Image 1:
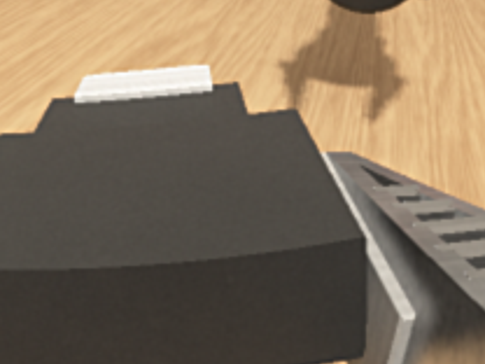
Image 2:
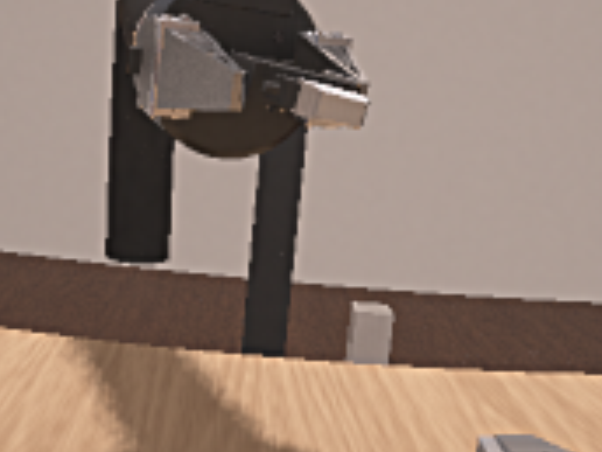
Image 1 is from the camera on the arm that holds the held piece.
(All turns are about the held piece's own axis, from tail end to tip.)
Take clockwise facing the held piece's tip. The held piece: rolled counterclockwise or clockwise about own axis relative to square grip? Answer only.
clockwise
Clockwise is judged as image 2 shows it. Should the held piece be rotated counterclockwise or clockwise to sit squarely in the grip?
counterclockwise
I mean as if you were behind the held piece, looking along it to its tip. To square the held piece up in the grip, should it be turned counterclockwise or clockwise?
clockwise
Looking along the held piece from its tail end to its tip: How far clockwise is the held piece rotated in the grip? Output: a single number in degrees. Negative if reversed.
-8.8
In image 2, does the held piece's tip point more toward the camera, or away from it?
toward
